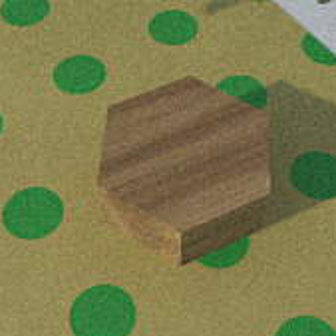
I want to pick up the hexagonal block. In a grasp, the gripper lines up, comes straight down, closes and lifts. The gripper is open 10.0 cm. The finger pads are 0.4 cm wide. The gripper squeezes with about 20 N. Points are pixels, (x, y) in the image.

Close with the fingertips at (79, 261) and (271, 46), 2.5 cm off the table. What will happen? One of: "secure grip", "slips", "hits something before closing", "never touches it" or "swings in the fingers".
never touches it
